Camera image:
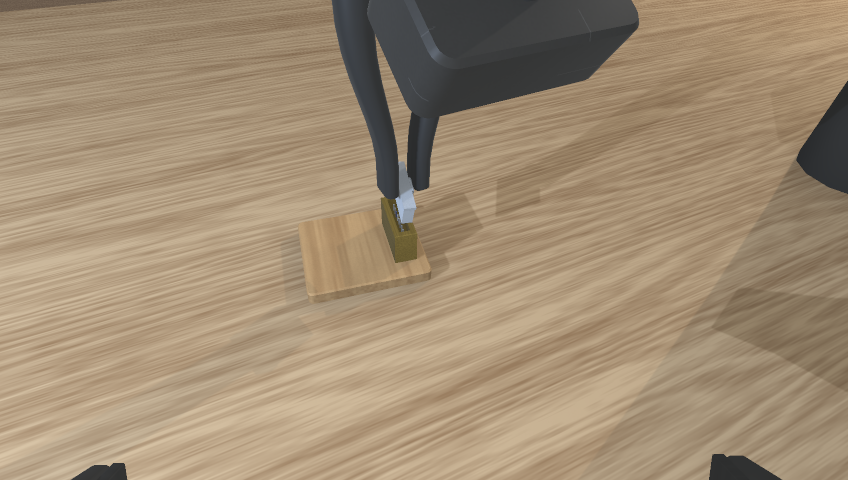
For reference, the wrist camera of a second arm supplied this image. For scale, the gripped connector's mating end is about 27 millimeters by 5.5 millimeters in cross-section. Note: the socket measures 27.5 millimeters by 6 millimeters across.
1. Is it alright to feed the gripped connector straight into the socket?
Not yet. Swing the gripped connector's back end 6 deg to the left and 15 deg further from the camera, pivoting on its lower end. Move the gripped connector 2 mm to the left and 5 mm further from the camera. Then push it straight in.
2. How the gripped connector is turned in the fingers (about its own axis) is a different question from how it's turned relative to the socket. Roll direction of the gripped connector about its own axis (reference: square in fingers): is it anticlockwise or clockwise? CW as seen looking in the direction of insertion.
clockwise
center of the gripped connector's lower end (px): [401, 201]
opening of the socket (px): [398, 214]
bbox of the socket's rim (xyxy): [387, 198, 410, 232]
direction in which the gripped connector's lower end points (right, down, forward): [-0.14, 0.51, 0.85]
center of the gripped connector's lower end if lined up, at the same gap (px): [397, 194]
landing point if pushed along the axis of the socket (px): [401, 221]
